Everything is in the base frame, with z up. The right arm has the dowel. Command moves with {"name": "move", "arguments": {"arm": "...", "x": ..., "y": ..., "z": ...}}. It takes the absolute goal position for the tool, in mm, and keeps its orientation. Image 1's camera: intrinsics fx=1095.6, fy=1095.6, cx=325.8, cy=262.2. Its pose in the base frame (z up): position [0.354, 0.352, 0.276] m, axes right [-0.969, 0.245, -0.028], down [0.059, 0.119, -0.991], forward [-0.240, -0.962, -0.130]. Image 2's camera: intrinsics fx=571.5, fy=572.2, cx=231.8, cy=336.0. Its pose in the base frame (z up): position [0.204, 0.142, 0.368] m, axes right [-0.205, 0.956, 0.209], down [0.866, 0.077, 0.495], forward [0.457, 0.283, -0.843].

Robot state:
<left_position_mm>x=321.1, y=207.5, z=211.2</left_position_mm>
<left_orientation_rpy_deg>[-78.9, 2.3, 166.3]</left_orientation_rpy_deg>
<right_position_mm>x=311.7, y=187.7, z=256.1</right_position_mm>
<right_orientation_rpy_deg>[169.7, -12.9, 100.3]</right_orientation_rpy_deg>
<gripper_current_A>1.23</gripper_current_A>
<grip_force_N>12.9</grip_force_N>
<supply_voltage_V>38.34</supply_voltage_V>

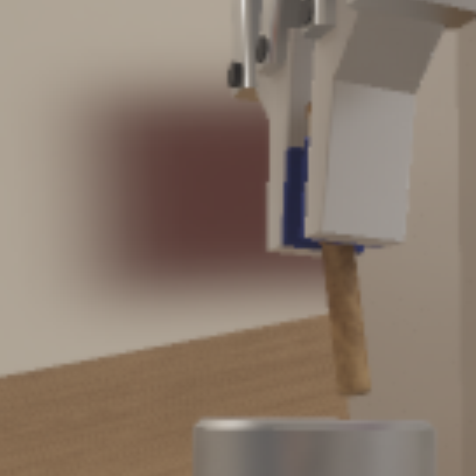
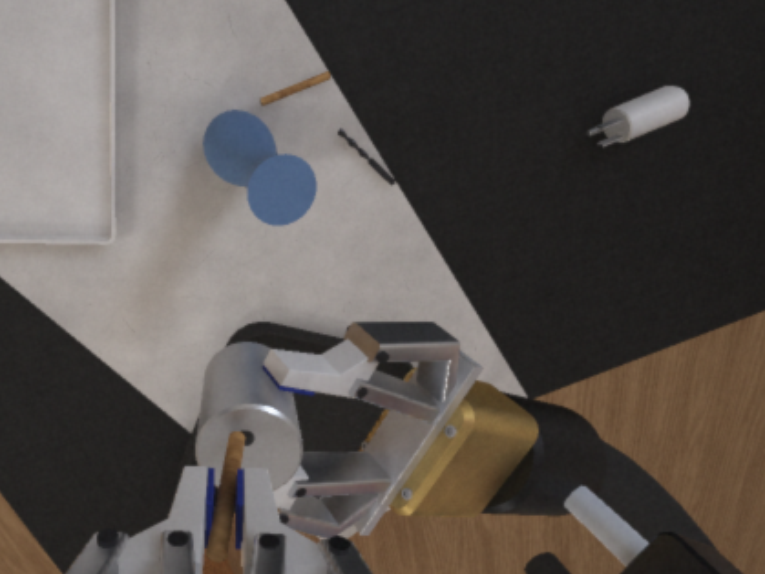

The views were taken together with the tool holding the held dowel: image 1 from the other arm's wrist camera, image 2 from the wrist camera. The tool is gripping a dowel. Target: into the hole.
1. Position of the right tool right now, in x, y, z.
x=311.7, y=187.7, z=256.1

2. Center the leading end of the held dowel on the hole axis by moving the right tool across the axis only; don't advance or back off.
{"name": "move", "arguments": {"arm": "right", "x": 313.9, "y": 190.6, "z": 257.1}}

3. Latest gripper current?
1.23 A
